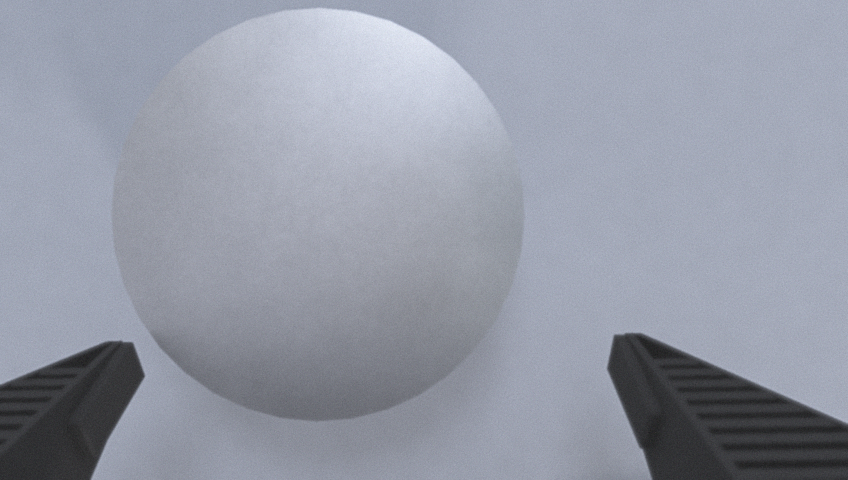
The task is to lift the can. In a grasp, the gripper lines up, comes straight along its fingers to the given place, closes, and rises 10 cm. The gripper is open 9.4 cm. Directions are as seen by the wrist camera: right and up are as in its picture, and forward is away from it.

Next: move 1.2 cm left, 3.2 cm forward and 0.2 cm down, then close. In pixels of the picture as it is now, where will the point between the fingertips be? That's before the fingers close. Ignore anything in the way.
(341, 334)

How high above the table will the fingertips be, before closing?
0.6 cm

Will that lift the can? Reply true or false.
false
